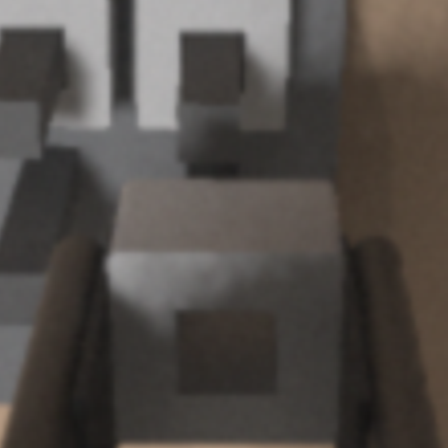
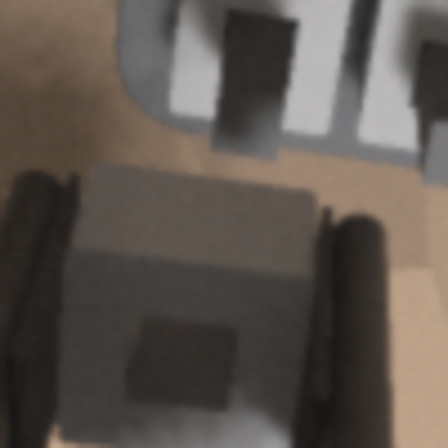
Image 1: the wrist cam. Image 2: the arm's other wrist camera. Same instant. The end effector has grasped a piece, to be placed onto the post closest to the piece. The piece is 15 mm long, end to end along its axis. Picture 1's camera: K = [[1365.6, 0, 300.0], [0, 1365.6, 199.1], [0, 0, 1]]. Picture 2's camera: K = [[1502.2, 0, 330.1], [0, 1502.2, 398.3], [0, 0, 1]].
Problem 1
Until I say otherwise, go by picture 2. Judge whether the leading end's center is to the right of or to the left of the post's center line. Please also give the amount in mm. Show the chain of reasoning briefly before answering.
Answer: Leading end at [195, 271], post at [247, 125]
Gap along the axis ≈ 33.5 mm
Pushed straight on, it lands at [222, 125]
Its miss has a component of 25.4 px to the left
Scale that way ≈ 8.97 px/mm
Offset = 25.4 / 8.97 = 2.8 mm
=> left, 2.8 mm
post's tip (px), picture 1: [208, 134]
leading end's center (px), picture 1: [229, 271]
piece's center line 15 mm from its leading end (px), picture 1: [226, 351]
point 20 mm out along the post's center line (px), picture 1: [204, 211]
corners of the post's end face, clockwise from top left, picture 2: [217, 87], [287, 98], [277, 161], [209, 151]
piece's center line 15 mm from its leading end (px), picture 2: [180, 363]
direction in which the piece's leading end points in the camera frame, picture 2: [0.01, -0.59, 0.81]
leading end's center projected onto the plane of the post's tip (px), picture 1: [231, 131]

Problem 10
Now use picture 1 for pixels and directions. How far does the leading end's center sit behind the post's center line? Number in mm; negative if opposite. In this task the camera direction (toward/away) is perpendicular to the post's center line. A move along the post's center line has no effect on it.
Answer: -0.5
